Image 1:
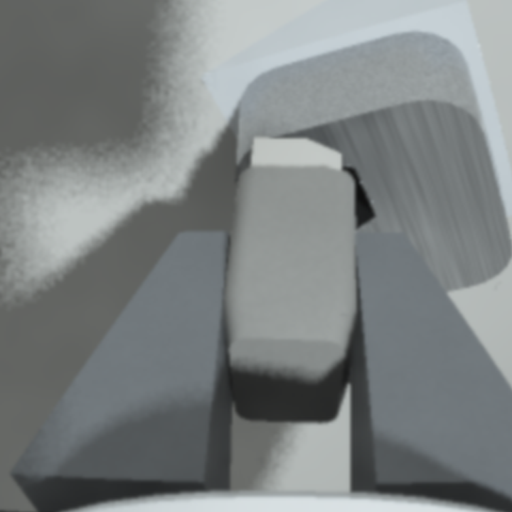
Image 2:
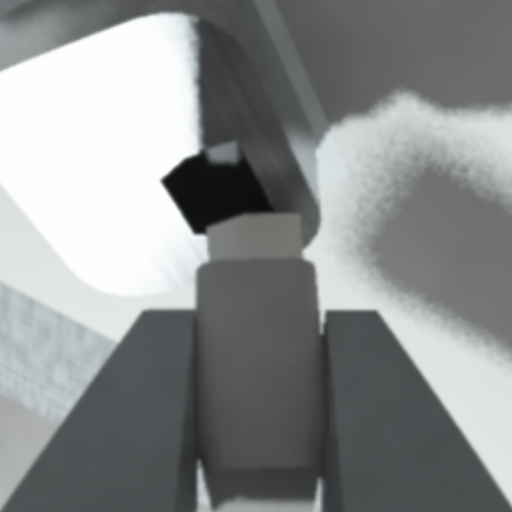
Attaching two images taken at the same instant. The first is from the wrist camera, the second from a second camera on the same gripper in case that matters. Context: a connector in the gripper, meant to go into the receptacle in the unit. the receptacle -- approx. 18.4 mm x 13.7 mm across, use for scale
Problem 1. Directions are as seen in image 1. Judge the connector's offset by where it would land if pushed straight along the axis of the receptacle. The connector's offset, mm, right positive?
-4.9 mm

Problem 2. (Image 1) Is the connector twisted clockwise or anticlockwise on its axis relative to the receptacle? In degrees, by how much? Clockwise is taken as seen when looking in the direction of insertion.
20° clockwise

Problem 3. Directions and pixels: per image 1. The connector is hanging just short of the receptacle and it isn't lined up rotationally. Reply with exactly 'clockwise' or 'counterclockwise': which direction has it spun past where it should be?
clockwise

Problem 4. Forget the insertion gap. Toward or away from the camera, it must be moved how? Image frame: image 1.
Away from the camera

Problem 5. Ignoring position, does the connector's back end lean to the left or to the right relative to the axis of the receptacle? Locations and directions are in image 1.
Left

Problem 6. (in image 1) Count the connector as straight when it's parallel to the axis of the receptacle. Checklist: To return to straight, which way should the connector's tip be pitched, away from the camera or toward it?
The tip should be pitched 5° toward the camera.

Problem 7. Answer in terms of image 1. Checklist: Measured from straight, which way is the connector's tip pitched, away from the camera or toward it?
The tip is pitched 5° away from the camera.
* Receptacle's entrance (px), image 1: (327, 201)
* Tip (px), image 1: (297, 182)
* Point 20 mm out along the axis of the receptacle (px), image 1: (330, 297)
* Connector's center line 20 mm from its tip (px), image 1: (293, 274)
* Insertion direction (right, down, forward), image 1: [0.05, -0.79, 0.61]
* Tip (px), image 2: (253, 250)
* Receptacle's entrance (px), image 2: (217, 196)
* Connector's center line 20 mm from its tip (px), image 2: (258, 365)
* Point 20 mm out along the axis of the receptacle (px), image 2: (214, 302)
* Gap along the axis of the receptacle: 3.5 mm
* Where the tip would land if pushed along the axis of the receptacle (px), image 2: (253, 234)
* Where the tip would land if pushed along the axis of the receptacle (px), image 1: (297, 167)
